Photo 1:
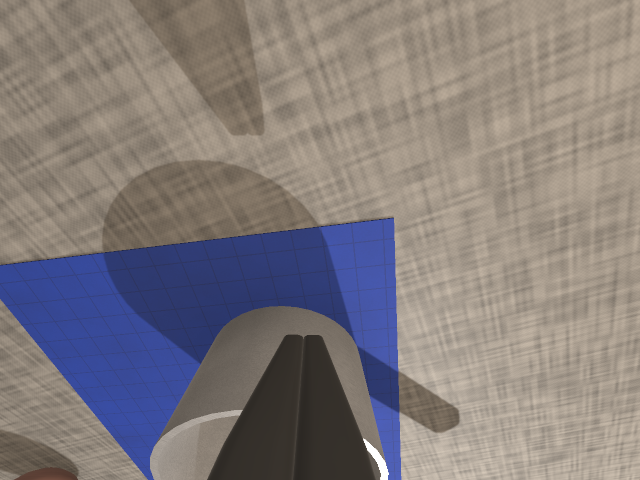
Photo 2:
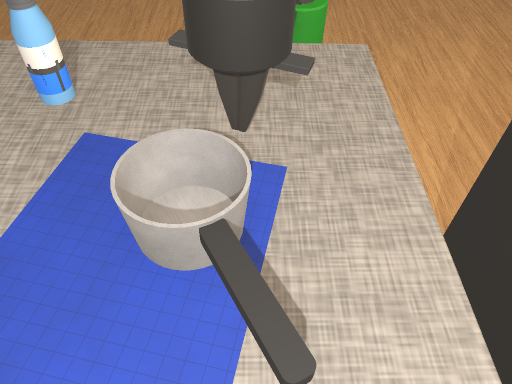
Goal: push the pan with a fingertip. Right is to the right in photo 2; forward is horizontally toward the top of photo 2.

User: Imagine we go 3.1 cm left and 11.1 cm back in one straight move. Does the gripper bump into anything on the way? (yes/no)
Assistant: yes
